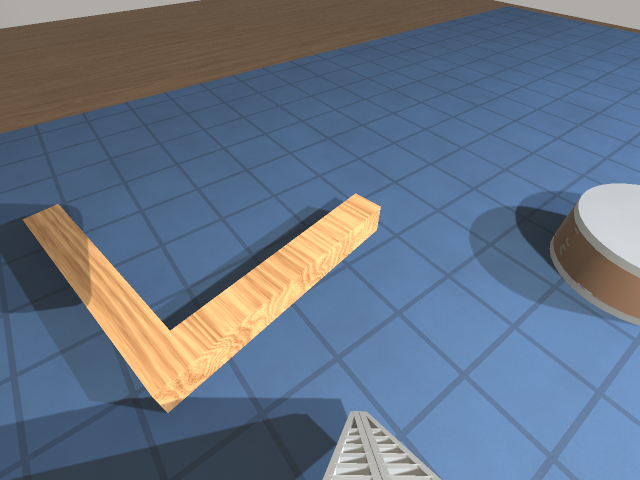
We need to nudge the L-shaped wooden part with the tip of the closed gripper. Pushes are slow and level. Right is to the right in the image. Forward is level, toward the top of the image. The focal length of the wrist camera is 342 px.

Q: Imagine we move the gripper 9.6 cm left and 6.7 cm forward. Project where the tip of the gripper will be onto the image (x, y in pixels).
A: (173, 292)

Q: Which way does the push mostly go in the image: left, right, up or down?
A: left

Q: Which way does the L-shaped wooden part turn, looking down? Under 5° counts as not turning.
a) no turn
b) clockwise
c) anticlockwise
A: b
